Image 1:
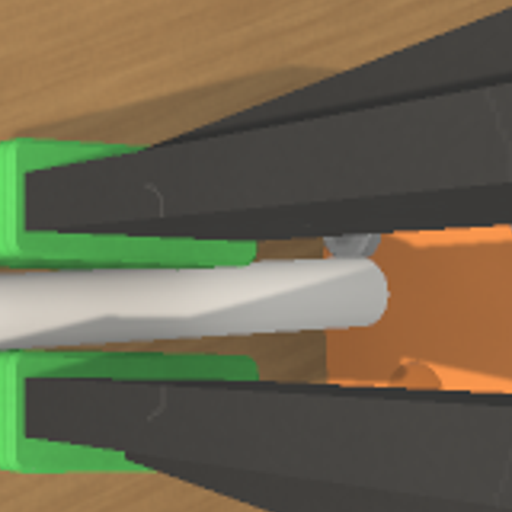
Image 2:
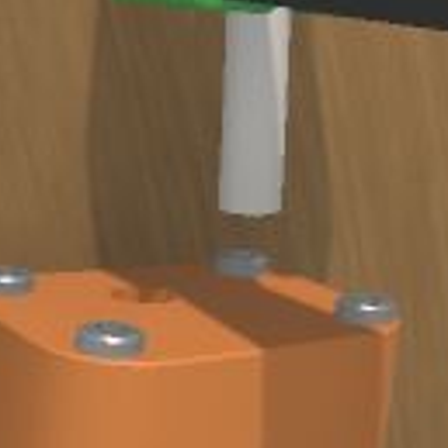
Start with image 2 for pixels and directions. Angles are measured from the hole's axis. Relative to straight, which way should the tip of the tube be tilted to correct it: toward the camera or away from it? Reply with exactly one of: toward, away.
toward

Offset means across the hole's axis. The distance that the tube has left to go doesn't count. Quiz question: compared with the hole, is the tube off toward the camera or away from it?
Away from it

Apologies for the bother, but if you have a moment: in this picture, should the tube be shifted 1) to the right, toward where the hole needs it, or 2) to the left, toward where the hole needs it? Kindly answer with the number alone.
2

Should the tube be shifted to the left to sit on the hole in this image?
Yes

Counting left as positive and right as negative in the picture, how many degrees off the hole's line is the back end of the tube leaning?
2°
